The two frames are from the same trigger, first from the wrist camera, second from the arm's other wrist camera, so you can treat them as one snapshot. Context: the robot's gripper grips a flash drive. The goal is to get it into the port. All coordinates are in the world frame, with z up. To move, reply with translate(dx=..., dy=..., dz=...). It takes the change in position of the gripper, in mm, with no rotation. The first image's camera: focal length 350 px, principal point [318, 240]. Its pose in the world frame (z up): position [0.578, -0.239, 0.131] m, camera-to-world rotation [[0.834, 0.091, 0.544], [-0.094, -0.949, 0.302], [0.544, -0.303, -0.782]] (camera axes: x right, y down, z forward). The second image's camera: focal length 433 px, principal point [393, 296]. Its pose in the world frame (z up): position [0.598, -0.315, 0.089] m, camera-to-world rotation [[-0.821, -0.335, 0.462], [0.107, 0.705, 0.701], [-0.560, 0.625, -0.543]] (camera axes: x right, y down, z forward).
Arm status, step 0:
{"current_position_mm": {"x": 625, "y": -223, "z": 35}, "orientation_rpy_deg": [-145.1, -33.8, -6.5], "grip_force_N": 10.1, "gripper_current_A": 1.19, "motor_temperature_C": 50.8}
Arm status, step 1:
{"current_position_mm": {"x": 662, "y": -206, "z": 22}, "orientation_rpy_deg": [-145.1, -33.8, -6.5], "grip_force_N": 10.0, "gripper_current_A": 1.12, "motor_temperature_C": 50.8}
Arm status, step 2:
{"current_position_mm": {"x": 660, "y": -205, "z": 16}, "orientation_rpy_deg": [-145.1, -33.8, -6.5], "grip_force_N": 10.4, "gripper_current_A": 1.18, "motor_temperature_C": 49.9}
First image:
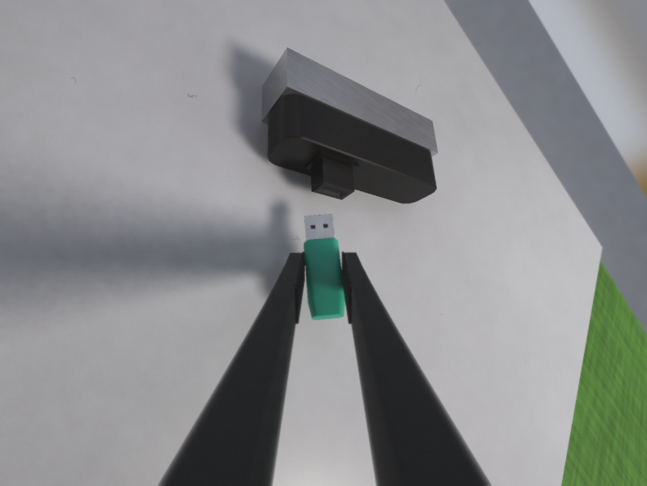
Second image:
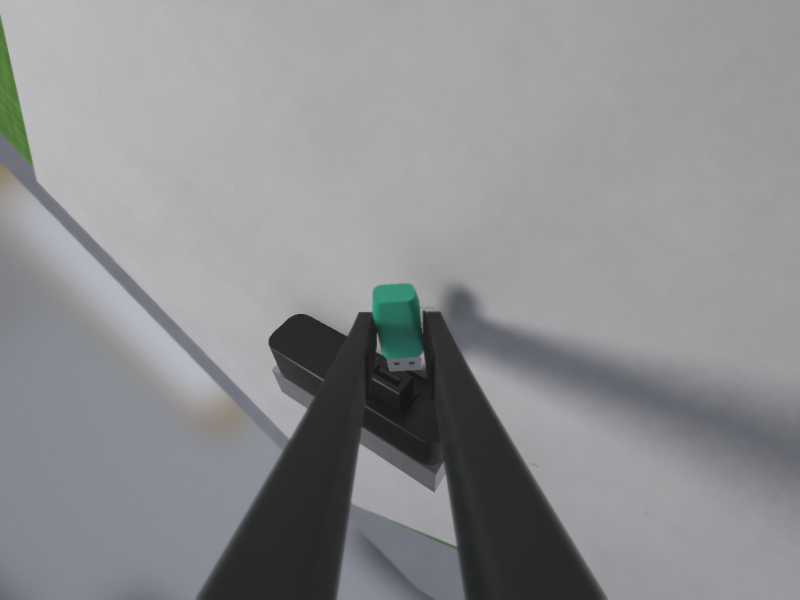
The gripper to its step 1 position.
translate(dx=2, dy=-1, dz=6)
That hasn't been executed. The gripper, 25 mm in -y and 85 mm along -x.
translate(dx=-85, dy=-25, dz=0)
